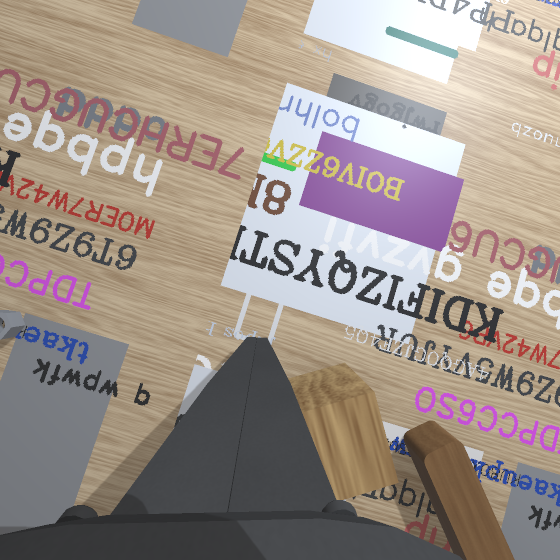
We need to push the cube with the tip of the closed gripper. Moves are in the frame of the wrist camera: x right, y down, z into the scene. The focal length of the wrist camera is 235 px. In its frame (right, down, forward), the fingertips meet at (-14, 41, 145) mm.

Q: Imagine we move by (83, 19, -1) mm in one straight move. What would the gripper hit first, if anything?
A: The cube
